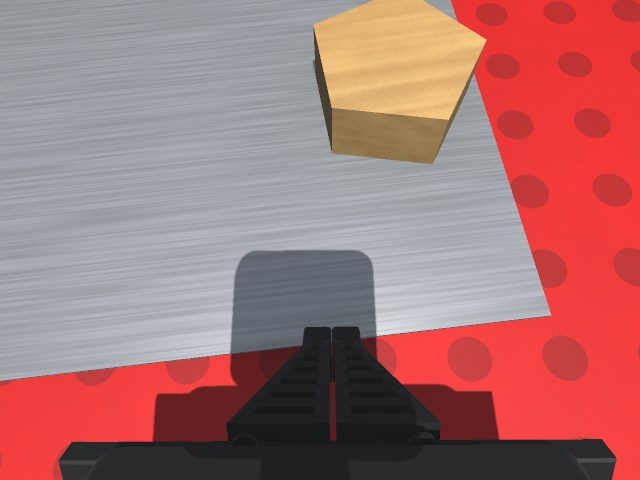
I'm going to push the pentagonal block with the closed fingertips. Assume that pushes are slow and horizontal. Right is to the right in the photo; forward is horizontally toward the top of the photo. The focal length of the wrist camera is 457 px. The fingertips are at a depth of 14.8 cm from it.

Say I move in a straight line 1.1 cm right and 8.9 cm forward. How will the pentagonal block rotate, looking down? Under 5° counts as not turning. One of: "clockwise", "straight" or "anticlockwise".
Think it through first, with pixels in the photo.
The push goes from [331, 340] to [355, 115].
In the photo, it goes mostly up.
The center of mass is at [391, 80]. Projected to the push's height, it's at [390, 86].
The push's line passes left of the center of mass.
Pushing up, left of the center of mass, turns it clockwise.
Answer: clockwise

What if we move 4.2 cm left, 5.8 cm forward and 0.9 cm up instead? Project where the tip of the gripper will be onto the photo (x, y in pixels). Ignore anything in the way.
[211, 174]
